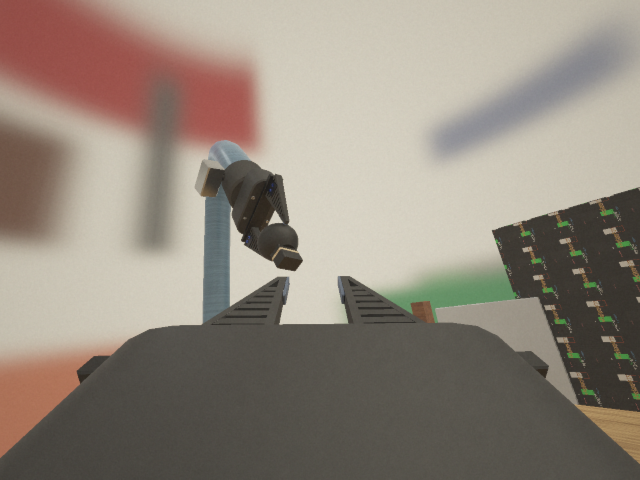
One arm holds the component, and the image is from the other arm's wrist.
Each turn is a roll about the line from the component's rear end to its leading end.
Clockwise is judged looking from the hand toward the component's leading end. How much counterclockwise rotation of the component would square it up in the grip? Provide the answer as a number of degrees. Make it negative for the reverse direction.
-8.4
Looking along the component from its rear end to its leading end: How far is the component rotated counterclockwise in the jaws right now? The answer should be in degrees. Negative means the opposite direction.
8.4
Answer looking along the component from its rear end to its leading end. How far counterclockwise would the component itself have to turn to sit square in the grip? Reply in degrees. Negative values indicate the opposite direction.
-8.4
